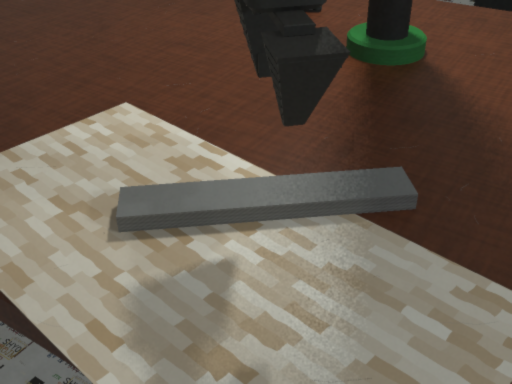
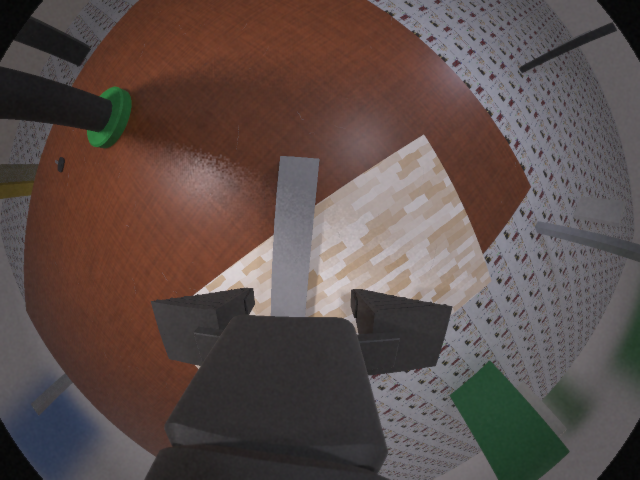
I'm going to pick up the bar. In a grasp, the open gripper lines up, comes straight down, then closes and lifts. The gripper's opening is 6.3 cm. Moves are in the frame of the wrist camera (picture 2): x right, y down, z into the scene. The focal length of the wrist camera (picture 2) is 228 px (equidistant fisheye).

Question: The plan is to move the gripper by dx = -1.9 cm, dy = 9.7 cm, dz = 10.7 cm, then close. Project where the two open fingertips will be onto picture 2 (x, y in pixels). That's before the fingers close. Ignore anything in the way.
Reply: (268, 350) and (320, 351)

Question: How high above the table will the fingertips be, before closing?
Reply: 0.6 cm

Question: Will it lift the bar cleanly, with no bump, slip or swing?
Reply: No

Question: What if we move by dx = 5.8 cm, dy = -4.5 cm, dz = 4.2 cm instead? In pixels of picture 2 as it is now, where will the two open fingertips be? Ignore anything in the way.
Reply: (338, 230) and (410, 231)

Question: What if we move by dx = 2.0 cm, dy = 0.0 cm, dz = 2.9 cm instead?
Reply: (290, 288) and (371, 287)
